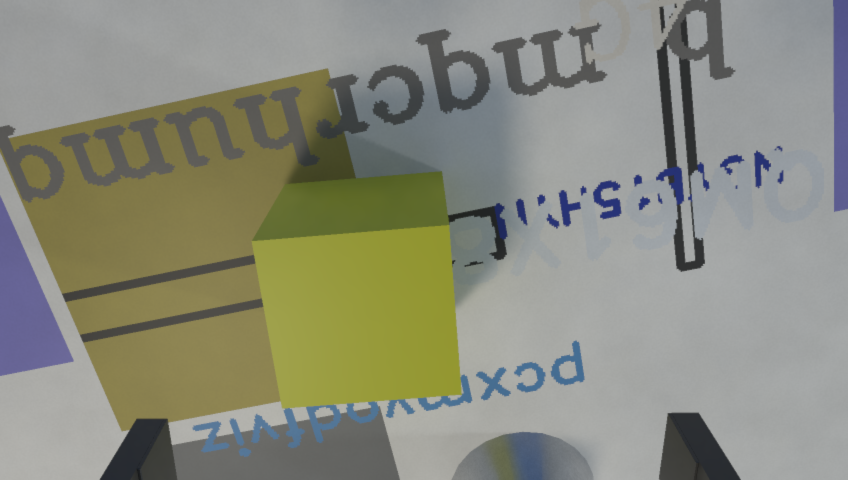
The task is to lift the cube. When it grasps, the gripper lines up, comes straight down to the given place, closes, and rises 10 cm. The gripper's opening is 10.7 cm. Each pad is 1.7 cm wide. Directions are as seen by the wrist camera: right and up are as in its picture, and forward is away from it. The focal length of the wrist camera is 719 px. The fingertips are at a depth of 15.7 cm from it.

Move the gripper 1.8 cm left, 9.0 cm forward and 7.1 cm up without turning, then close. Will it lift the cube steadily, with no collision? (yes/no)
no

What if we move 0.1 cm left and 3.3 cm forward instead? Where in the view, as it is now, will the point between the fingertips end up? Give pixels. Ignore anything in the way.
[416, 412]

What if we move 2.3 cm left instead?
[315, 448]

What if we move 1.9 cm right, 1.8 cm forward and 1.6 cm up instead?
[496, 362]
